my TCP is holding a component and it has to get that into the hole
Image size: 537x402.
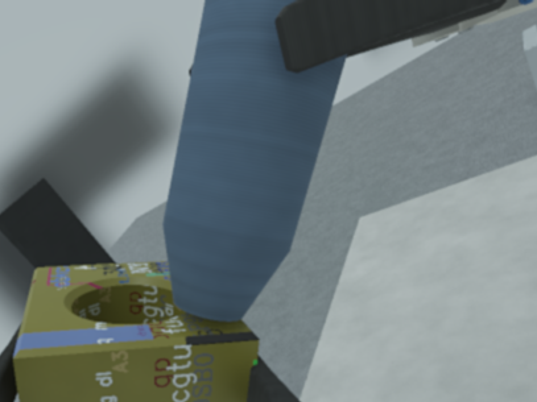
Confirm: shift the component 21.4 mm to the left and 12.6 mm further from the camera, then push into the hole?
Not yet. Swing the component's tail end 10 deg to the left and 5 deg nearer to the camera, pivoting on its tip. Then make that move, and push it straight in.
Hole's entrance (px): (129, 297)
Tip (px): (208, 308)
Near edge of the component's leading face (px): (212, 319)
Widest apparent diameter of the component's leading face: 71 px
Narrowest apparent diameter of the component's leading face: 20 px
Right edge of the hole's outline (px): (188, 298)
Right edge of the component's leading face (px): (242, 314)
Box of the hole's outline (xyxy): [71, 278, 188, 321]
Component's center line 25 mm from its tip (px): (231, 210)
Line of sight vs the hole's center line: 69 deg
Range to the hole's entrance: 12.5 cm
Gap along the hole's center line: 2.2 mm
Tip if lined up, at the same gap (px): (129, 290)
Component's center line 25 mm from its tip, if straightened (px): (213, 209)
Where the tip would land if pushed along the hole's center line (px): (207, 315)
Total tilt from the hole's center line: 11 deg
